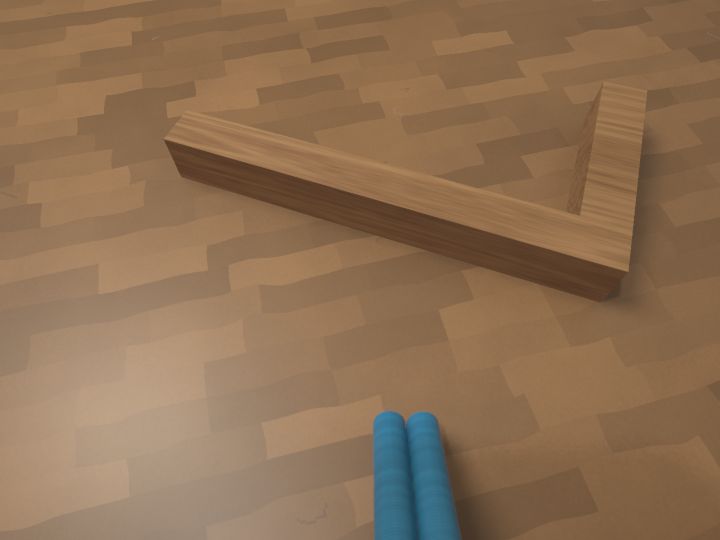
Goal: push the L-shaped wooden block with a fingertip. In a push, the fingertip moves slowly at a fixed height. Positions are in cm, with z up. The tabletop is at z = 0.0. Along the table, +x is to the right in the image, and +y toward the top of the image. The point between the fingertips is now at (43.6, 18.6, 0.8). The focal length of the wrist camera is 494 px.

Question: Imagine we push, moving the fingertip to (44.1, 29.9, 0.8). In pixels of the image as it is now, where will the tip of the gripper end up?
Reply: (403, 102)

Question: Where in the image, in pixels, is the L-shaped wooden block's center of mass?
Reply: (451, 190)

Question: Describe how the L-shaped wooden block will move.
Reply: It slides, and turns clockwise by about 35° (seen from above).
